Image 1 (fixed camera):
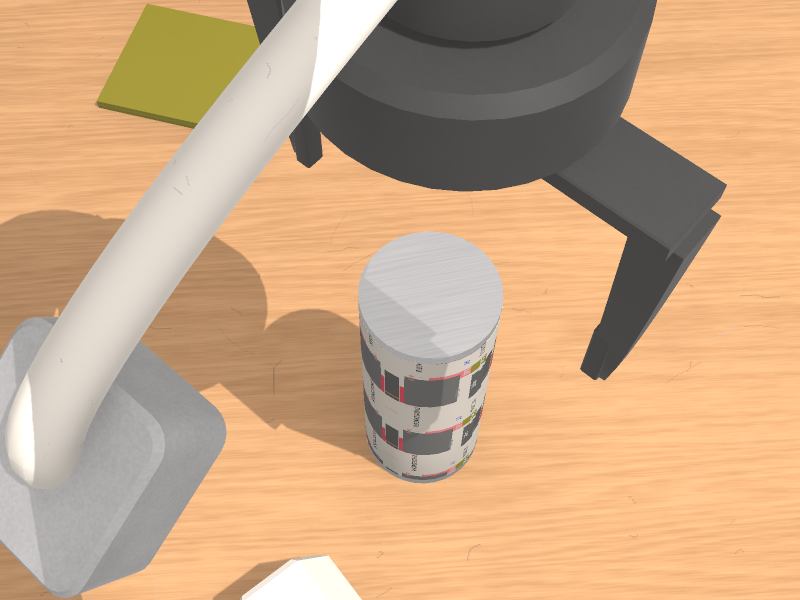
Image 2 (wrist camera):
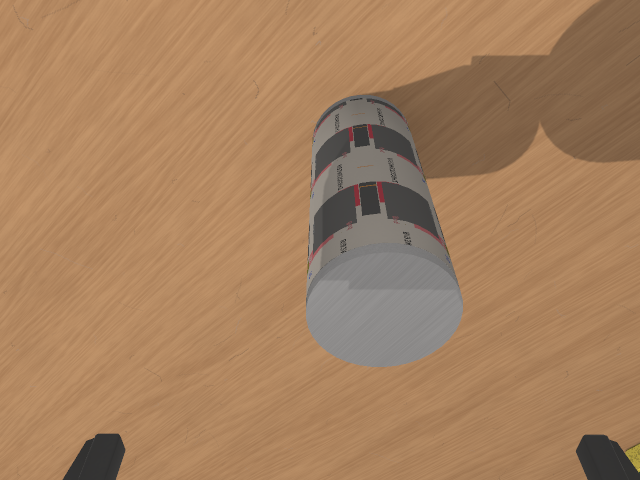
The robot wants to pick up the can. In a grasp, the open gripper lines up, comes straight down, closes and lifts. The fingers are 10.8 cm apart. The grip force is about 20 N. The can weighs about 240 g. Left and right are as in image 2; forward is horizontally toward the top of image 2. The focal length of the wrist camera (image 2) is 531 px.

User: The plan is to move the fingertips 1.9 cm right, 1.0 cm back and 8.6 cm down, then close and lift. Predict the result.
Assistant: It's held firmly, and lifts cleanly.
